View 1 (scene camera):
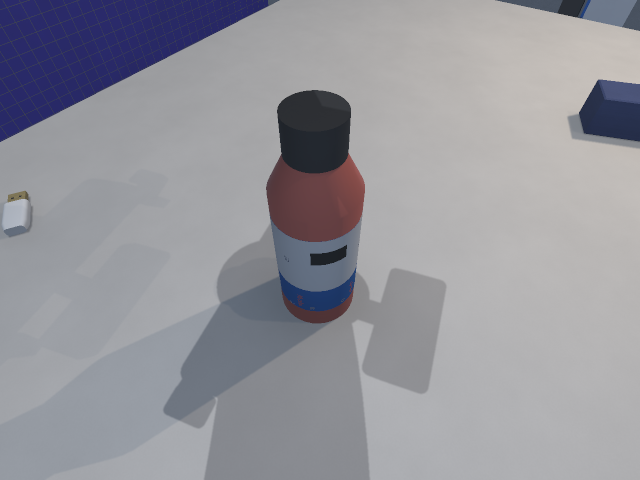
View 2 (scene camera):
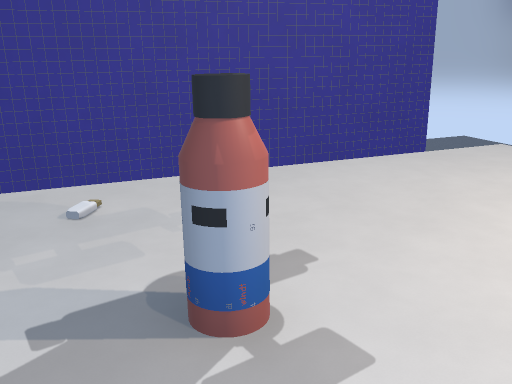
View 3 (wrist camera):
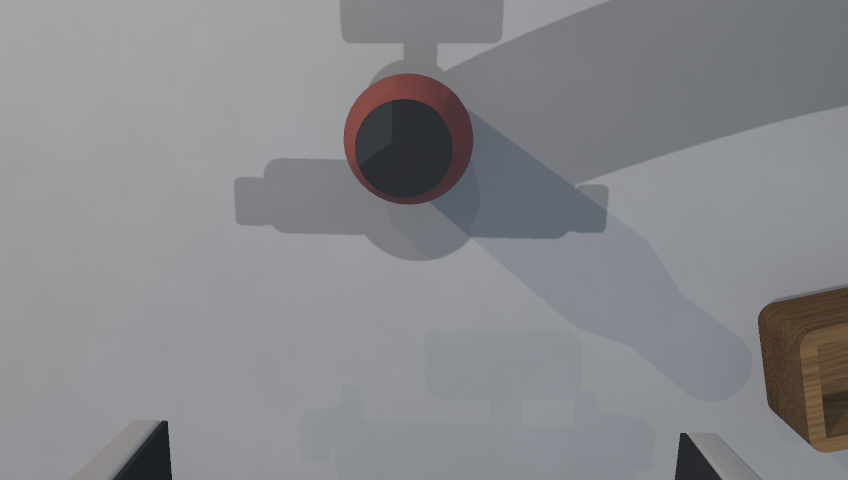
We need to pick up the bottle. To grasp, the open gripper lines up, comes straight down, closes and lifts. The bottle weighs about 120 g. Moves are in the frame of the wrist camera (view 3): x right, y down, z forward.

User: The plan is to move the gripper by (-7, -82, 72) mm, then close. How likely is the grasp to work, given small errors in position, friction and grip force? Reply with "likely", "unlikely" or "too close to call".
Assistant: likely

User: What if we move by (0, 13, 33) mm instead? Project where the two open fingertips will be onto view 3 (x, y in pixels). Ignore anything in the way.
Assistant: (222, 462) and (624, 472)

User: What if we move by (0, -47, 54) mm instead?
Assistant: (246, 229) and (600, 236)

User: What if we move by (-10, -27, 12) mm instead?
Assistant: (146, 317) and (607, 328)
